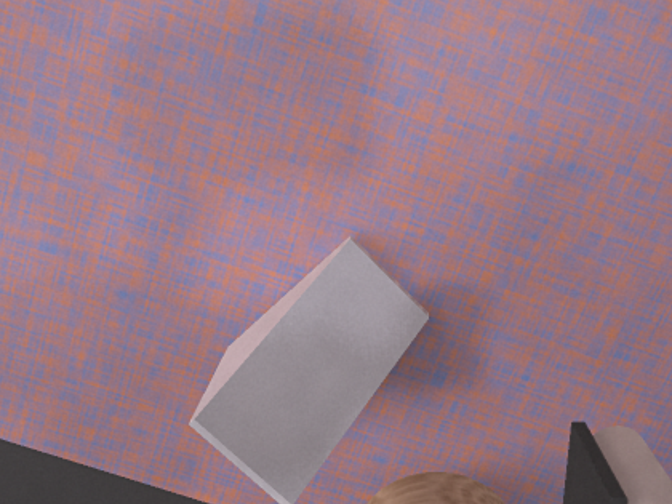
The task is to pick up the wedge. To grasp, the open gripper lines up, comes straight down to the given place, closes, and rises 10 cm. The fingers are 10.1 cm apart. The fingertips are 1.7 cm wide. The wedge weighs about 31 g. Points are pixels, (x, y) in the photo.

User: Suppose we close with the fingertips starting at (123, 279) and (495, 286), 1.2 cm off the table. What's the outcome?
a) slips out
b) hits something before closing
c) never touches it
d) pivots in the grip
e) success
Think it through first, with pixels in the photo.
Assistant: Way in: clear.
The fingers overlap it by 0.7 cm from their tips.
They meet a corner or a slope.
That's too steep for friction to hold.
Answer: a
